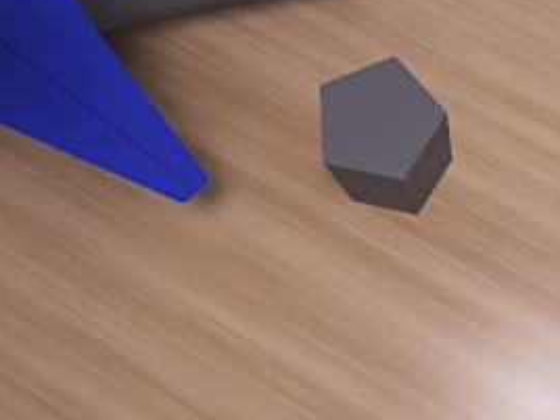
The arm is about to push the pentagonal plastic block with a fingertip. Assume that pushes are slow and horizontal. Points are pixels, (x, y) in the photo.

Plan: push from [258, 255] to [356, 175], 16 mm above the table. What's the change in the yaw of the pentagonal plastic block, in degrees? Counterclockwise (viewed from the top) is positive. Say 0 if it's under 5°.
0
